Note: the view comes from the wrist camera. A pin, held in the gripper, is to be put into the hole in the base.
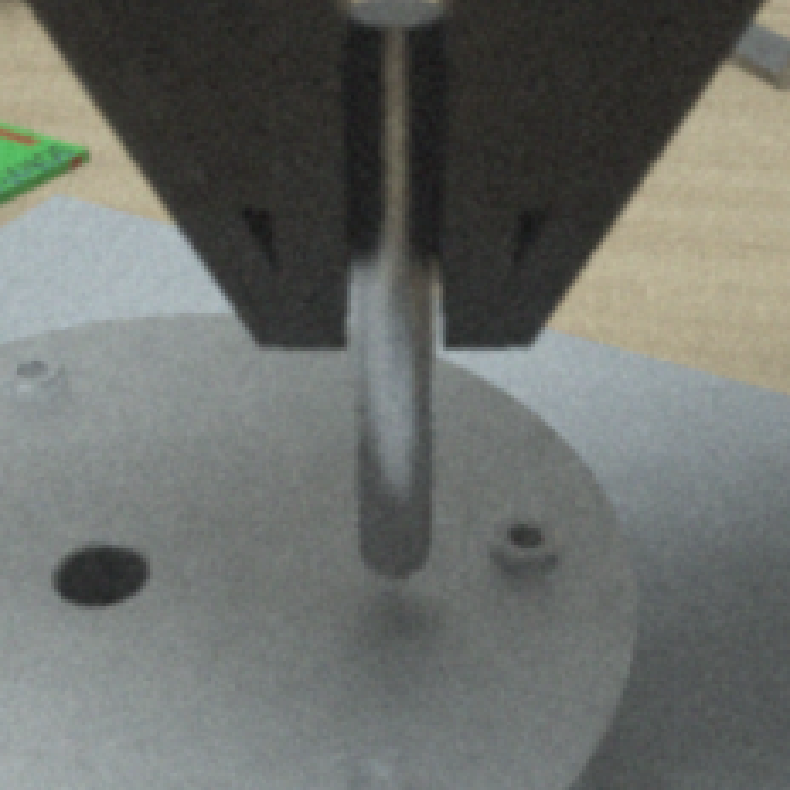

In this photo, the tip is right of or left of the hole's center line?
right

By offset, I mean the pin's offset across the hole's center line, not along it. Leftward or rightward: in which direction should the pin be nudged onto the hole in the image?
Leftward

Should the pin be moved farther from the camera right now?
Yes

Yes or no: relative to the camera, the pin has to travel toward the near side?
No

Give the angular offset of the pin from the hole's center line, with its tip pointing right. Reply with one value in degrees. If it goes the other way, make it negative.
1
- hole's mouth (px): (101, 572)
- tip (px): (395, 568)
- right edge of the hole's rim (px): (148, 569)
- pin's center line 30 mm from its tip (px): (395, 145)
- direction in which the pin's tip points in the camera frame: [0.00, 0.82, 0.57]
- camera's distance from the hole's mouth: 9.0 cm
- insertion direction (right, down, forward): [-0.02, 0.82, 0.57]
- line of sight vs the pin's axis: 48°
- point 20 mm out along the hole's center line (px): (65, 318)
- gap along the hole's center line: 1.9 mm
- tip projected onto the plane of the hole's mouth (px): (394, 589)
